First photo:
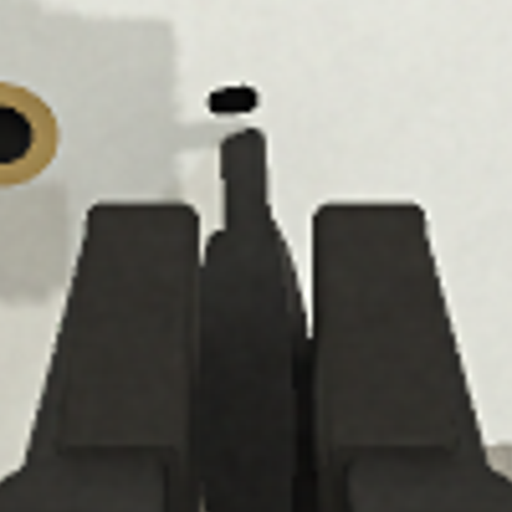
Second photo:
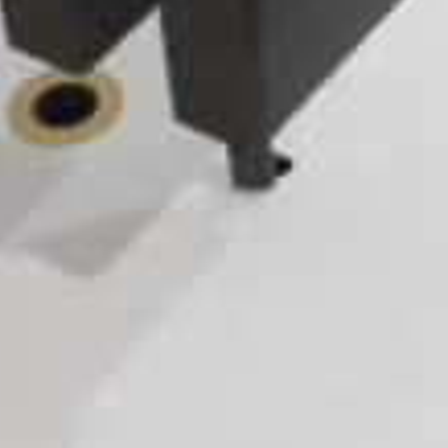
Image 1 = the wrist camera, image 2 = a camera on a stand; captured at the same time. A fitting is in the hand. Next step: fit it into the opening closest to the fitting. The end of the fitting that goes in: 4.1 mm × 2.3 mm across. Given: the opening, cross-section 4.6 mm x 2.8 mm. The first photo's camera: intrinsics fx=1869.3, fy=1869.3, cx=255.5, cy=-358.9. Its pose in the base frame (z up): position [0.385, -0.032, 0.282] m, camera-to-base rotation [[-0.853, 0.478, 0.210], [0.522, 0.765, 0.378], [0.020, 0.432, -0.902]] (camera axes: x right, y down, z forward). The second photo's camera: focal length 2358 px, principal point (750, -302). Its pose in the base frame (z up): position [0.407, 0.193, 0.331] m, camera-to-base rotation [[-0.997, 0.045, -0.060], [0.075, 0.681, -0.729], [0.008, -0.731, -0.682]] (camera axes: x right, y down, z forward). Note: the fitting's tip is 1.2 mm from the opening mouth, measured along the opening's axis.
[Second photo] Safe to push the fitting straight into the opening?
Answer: No. Tilt the fitting's rear end 4° to the far side, pivoting on its tip. Turn it 14° clockwise, as seen from its rear end. Shift the fitting 2 mm right and 3 mm to the far side. Then guide it straight in.
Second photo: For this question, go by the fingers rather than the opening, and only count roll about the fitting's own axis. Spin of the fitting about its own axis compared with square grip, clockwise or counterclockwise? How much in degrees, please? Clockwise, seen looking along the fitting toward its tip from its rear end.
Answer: Can't tell exactly from this view: somewhere between 8° counterclockwise and 36° counterclockwise. I'd look again from closer, or from another side.
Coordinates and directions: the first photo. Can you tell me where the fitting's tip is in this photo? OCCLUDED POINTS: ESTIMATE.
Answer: (242, 141)
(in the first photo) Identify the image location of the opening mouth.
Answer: (233, 100)
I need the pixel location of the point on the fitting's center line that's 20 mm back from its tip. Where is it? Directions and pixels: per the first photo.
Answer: (250, 300)
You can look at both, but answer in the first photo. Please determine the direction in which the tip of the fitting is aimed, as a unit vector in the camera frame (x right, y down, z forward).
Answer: [-0.04, -0.38, 0.93]
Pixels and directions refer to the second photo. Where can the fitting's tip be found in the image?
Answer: (253, 181)
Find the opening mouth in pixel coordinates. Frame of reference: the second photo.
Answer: (269, 163)
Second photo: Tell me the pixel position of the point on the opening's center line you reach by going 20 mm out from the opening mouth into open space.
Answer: (252, 5)
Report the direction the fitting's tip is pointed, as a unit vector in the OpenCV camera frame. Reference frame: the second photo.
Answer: [-0.05, 0.76, 0.65]
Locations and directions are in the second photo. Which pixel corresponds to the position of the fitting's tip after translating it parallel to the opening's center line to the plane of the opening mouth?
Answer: (255, 190)
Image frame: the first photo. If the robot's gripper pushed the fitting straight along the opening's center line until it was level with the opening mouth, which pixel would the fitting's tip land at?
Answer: (243, 133)
